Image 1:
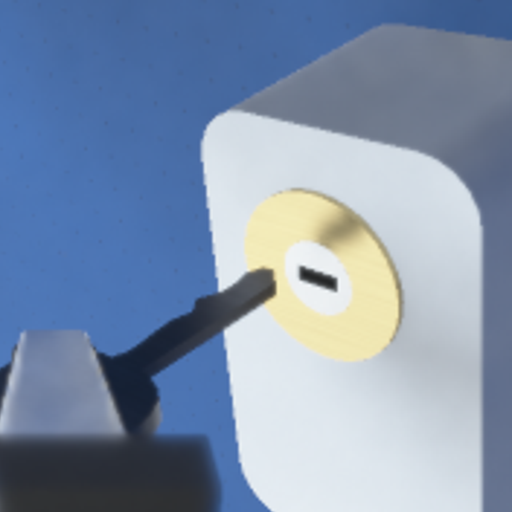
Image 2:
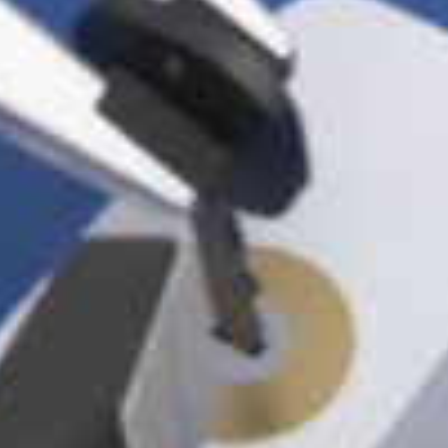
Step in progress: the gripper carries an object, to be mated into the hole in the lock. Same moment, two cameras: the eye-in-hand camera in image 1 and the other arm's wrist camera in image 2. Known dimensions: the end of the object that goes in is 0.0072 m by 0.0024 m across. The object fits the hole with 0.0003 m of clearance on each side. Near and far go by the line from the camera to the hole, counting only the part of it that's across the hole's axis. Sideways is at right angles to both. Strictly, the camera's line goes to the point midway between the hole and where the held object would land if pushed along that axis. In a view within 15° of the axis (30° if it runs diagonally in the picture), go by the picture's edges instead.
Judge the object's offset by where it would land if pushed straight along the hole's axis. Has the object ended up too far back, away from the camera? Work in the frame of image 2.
No
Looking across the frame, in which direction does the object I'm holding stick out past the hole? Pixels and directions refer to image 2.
To the right.
